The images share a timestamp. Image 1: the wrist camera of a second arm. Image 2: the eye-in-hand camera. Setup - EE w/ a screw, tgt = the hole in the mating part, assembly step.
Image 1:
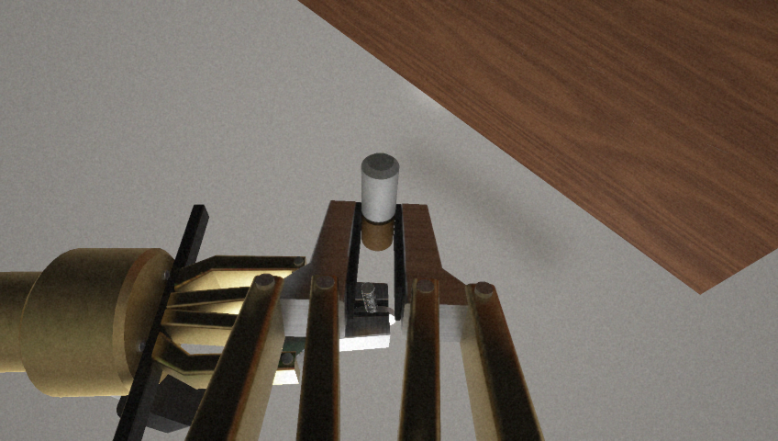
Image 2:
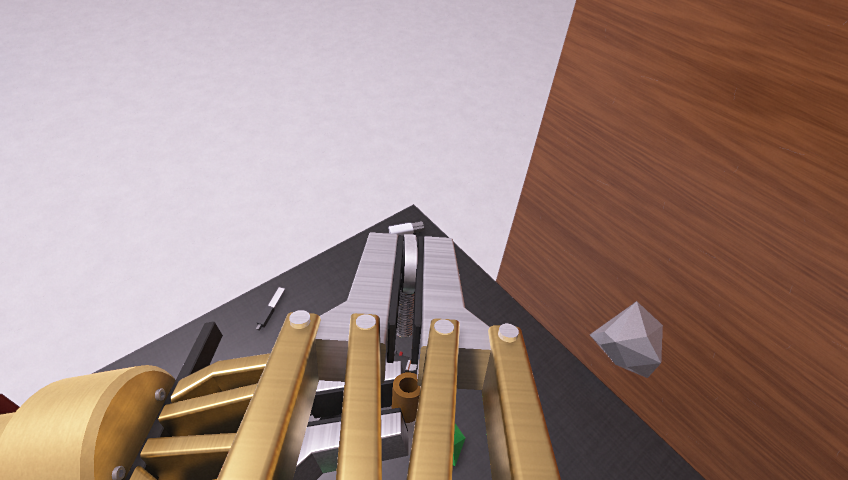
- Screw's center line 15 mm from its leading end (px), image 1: (371,304)
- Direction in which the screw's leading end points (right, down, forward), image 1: [-0.06, -0.63, -0.77]
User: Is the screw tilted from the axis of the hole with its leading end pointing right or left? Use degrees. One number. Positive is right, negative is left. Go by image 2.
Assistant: -0.3
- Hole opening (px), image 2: (408,384)
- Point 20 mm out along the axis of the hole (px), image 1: (376,268)
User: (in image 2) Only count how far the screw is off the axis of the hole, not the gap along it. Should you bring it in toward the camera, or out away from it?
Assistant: Out away from it
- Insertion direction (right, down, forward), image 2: [-0.08, 0.84, 0.54]
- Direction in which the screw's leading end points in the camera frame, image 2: [-0.08, 0.89, 0.45]
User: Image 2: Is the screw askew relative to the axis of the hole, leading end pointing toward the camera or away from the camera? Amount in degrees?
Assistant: 6.3° toward
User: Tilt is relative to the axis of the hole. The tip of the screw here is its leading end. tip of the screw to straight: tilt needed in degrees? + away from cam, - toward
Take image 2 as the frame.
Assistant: +6.3°
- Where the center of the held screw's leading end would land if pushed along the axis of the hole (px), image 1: (368,245)
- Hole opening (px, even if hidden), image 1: (377,238)
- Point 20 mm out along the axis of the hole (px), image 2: (411,347)
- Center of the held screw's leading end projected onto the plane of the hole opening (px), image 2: (399,391)
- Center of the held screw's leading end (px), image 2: (403,332)
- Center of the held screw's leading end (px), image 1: (367,287)
